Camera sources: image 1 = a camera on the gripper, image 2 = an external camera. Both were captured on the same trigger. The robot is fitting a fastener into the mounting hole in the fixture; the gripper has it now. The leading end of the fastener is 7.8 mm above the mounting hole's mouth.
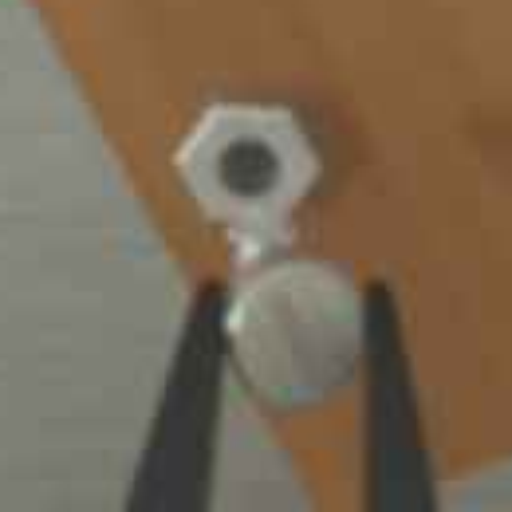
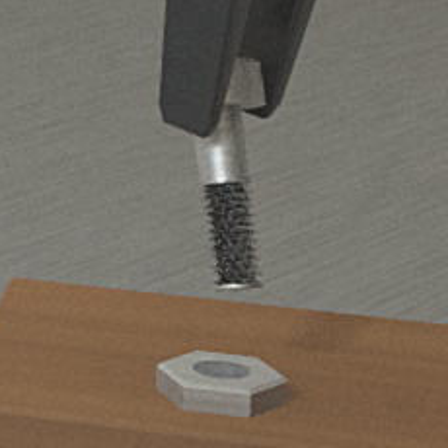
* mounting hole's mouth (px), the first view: (248, 169)
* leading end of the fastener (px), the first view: (260, 232)
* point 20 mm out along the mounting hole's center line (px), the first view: (228, 329)
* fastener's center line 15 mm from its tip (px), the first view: (285, 301)
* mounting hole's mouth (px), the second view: (222, 369)
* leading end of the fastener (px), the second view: (239, 289)
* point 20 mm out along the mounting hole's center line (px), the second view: (229, 167)
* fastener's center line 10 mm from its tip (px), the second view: (225, 184)
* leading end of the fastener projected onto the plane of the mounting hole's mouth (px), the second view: (236, 367)
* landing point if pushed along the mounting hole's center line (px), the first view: (266, 175)
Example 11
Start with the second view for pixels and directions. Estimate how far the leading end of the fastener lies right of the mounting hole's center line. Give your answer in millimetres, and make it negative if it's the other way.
+1
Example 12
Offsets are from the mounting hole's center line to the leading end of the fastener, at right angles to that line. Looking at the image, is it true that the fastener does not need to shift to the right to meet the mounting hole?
Yes
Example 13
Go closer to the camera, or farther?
Closer.
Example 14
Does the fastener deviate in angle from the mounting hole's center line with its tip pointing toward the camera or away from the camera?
toward
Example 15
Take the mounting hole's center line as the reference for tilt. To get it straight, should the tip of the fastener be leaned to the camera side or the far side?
Lean it 18° to the far side.
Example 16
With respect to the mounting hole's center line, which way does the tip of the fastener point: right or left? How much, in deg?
right, 9°
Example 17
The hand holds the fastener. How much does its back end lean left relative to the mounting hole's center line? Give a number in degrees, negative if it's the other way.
+9
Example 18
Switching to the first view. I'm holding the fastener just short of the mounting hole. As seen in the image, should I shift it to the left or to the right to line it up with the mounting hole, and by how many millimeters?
To the left, 2 mm
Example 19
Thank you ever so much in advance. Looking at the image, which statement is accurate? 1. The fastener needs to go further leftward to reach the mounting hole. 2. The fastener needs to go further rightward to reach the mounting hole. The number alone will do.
1
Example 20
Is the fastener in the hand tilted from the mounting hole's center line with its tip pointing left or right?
left
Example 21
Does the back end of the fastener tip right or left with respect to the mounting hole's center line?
right
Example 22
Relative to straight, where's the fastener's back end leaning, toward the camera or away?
It's leaning toward the camera.
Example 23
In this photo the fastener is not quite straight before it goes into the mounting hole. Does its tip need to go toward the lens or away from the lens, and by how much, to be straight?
Toward the lens, 18°
